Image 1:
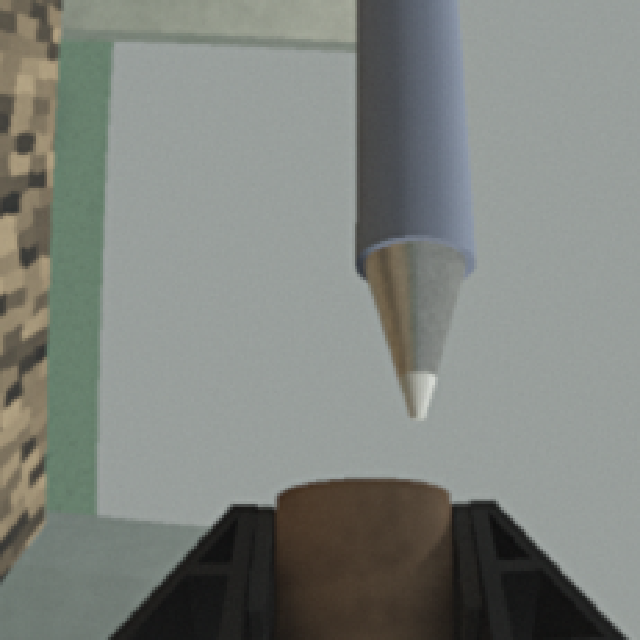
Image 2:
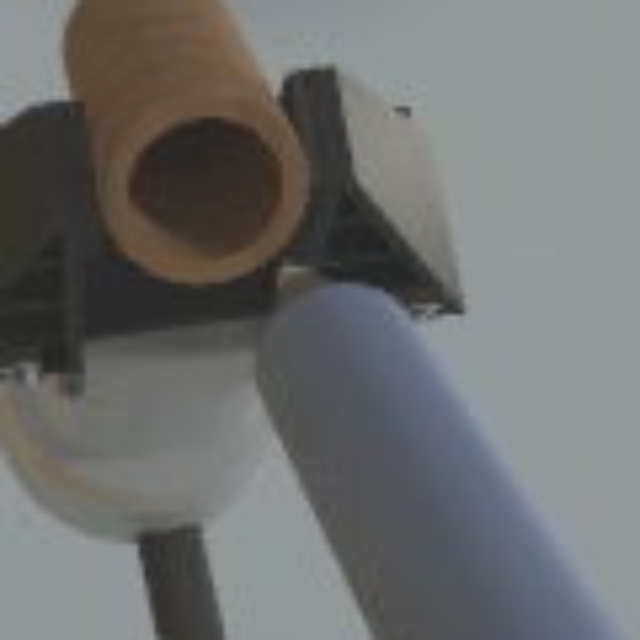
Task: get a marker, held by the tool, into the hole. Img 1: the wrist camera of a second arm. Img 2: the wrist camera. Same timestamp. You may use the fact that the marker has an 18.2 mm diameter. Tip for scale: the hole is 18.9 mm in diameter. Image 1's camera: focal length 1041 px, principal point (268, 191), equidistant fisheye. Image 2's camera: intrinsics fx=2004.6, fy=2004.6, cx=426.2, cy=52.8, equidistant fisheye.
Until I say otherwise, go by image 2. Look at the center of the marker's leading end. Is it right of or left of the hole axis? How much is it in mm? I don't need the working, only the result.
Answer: 5.3 mm right
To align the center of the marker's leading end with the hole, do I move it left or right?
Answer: left
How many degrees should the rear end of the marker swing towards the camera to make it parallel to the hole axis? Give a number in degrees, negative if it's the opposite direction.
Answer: -2
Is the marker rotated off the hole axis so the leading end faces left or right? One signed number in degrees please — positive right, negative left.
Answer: -2
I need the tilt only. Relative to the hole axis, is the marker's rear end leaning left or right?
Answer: right
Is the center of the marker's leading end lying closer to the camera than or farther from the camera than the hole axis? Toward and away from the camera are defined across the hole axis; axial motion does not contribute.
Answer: farther
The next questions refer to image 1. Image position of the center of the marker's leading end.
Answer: (417, 419)
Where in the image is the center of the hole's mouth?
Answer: (363, 496)
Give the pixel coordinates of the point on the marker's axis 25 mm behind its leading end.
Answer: (415, 261)
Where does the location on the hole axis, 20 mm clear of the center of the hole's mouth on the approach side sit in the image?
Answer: (361, 367)
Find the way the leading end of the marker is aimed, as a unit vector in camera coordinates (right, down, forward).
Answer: [-0.05, 0.86, -0.52]
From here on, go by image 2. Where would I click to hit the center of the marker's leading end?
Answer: (287, 271)
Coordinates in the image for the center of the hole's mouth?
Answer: (205, 190)
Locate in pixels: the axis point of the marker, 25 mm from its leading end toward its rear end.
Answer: (339, 364)
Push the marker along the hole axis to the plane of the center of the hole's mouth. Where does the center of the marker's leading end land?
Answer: (272, 237)
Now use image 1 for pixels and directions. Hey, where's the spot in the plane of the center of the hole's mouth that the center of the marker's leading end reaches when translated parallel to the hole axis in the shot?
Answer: (419, 484)
